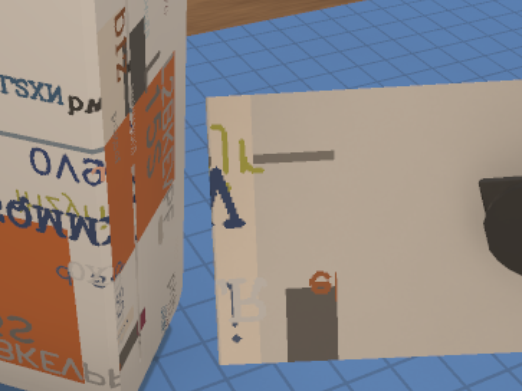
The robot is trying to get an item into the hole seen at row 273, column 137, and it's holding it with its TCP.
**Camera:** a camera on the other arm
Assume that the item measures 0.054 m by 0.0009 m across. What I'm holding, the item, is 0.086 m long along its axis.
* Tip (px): (212, 235)
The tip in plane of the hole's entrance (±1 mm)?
No
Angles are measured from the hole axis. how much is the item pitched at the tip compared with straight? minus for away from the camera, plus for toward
+10°
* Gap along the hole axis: 14 mm
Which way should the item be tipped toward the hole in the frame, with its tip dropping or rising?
rising
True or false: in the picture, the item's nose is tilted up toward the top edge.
False
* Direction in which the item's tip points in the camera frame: [-1.00, 0.05, 0.04]
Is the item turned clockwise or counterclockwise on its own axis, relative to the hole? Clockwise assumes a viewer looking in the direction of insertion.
Clockwise
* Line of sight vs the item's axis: 89°
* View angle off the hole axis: 74°
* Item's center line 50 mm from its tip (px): (467, 222)
